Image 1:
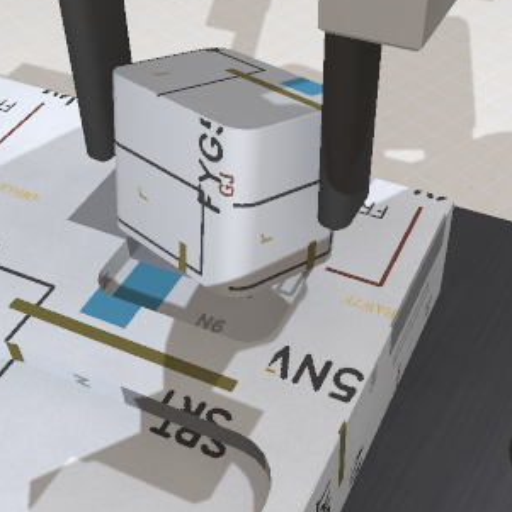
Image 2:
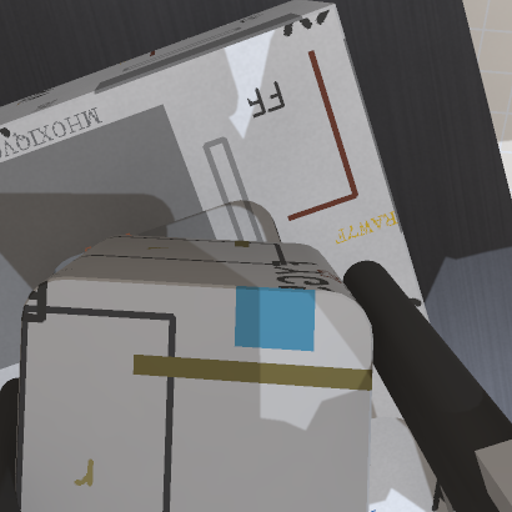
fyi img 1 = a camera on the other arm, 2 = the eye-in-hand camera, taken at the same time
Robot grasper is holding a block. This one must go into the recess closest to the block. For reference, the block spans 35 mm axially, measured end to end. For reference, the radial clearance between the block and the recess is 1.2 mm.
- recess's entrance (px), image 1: (208, 265)
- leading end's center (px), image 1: (222, 238)
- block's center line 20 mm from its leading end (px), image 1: (226, 153)
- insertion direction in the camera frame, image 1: [0.04, 0.70, 0.71]
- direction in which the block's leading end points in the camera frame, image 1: [-0.06, 0.86, 0.50]
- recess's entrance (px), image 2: (181, 307)
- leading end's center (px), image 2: (206, 328)
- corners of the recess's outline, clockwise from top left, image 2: (39, 268), (263, 190), (317, 344), (105, 414)
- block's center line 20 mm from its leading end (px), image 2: (198, 370)
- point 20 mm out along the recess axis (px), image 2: (183, 371)
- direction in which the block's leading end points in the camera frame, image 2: [0.09, 0.02, 1.00]
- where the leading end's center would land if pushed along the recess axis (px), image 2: (203, 299)
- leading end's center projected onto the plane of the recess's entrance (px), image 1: (226, 271)

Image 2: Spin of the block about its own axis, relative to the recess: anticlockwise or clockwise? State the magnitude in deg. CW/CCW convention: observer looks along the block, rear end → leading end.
21° clockwise

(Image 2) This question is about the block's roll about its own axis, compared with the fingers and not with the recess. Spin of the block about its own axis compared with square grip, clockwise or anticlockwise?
clockwise

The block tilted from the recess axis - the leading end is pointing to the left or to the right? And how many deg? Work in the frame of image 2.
6° right

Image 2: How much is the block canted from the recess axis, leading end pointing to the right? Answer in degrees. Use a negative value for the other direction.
6

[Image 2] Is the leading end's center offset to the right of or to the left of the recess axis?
right

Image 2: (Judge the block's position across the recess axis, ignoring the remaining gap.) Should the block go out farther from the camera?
Yes

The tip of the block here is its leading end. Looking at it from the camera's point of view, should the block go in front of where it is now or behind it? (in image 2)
behind

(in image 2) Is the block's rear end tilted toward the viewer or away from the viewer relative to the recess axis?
toward

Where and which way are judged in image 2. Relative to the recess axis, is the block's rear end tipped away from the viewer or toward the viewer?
toward
